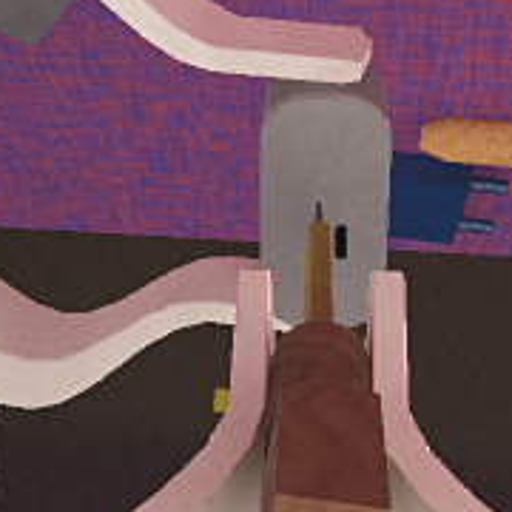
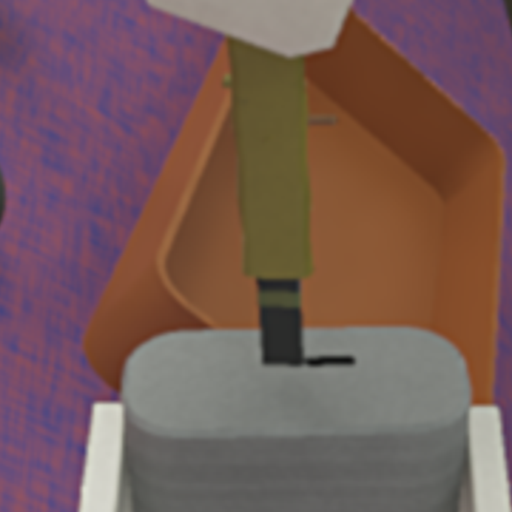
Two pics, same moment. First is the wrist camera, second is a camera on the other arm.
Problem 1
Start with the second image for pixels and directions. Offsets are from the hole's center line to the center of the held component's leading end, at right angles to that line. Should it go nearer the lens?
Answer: No
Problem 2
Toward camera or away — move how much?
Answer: 3.2 mm away from the camera.
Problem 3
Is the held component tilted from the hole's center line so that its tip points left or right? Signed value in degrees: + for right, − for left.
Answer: 2.3
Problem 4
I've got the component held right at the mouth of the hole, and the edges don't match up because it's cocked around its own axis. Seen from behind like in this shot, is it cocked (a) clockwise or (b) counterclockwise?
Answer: a
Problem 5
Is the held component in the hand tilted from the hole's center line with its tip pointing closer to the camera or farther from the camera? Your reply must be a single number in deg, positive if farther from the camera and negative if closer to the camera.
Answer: -0.7
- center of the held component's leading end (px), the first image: [316, 215]
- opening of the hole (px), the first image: [340, 242]
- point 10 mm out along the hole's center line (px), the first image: [341, 277]
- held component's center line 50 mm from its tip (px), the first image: [319, 415]
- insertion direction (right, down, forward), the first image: [0.03, -0.46, 0.89]
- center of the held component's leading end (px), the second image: [283, 364]
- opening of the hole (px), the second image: [330, 361]
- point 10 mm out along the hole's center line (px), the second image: [332, 268]
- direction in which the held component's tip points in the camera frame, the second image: [0.05, 0.75, 0.66]
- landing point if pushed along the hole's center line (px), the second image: [283, 381]
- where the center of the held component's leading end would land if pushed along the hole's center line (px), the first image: [317, 209]
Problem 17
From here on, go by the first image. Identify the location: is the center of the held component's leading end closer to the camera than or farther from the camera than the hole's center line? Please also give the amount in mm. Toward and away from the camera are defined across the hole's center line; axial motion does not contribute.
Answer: closer, 4.4 mm
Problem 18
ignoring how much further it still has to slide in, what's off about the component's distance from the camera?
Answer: it's too close
